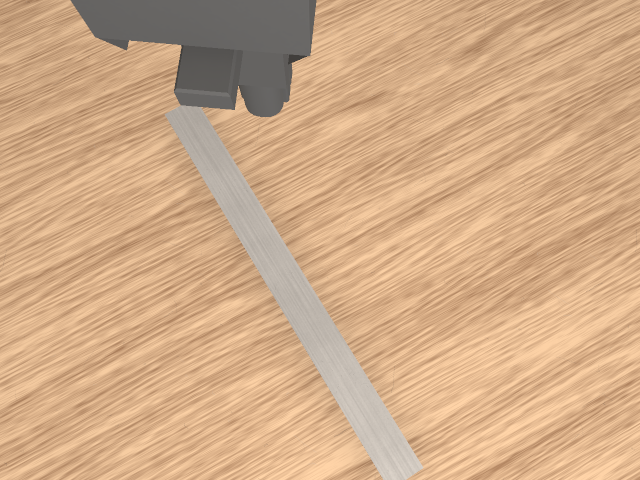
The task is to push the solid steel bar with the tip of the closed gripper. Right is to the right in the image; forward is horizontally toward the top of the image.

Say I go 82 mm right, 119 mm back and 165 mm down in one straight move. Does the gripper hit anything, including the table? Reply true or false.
true
